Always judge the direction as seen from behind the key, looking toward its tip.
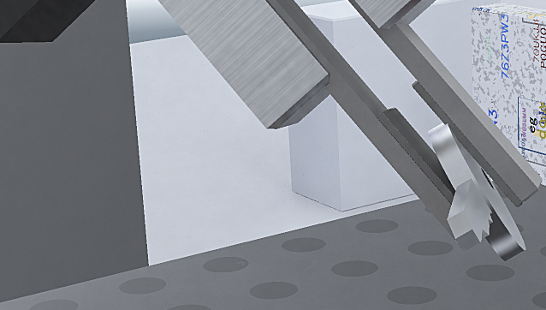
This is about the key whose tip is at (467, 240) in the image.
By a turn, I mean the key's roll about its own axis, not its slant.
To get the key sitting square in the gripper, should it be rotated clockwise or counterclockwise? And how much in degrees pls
clockwise, 10°
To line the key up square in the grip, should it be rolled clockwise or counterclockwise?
clockwise
